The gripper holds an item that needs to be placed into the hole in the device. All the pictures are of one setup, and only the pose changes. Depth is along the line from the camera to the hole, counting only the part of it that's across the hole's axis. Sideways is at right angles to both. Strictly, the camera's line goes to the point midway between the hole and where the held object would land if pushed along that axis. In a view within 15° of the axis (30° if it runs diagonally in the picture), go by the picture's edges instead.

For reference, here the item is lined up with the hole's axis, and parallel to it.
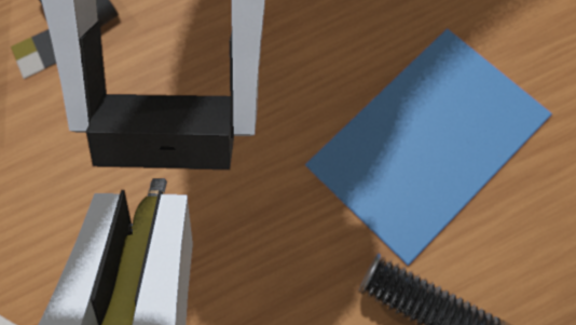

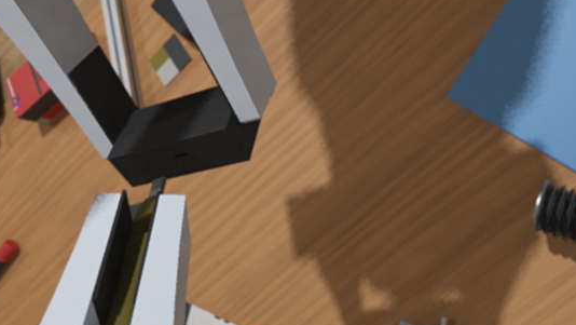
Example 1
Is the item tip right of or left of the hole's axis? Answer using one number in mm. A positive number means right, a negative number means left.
-2.8
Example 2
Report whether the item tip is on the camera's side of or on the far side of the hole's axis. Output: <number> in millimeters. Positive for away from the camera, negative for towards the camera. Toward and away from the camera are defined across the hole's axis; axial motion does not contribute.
2.9

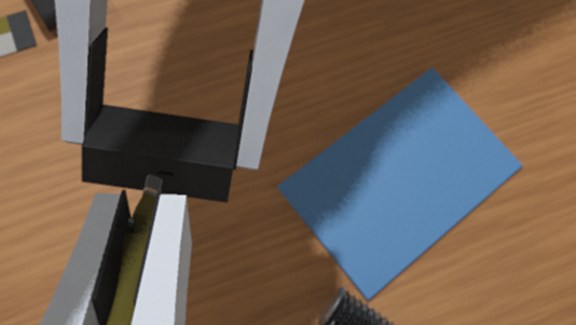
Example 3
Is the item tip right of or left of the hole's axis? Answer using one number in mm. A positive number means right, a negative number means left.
-2.3

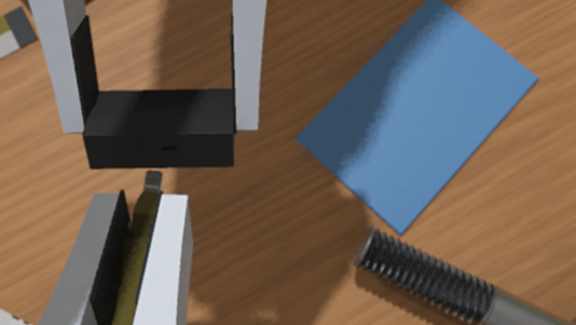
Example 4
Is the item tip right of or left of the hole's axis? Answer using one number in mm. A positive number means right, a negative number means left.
-2.6
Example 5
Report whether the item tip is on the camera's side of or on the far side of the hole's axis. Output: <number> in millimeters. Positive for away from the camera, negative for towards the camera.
1.5

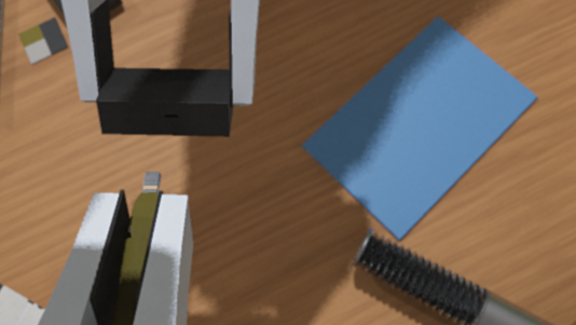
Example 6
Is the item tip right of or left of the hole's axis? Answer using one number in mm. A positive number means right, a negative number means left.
-0.7
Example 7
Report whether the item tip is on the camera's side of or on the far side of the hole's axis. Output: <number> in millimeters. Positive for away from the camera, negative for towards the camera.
-2.4

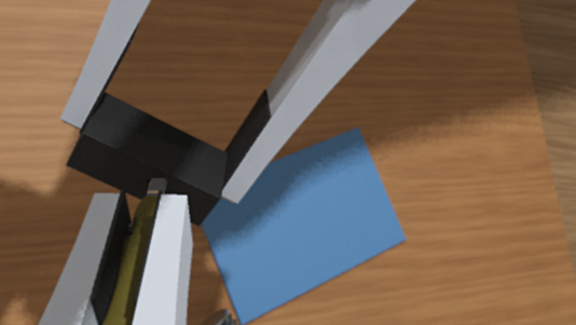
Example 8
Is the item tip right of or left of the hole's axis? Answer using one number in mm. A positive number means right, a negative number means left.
0.7
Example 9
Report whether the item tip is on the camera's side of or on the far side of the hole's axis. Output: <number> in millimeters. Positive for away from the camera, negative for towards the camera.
-2.0

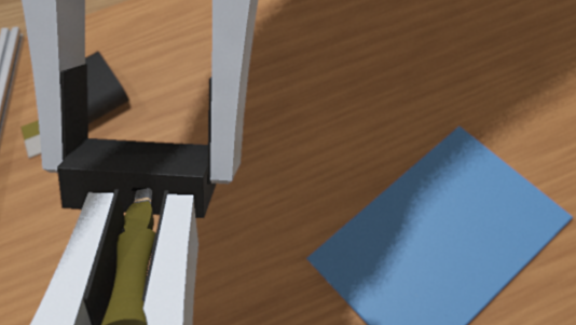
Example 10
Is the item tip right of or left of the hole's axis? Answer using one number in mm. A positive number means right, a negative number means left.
1.0
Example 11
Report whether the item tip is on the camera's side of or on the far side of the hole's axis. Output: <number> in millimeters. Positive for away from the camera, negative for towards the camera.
-1.4
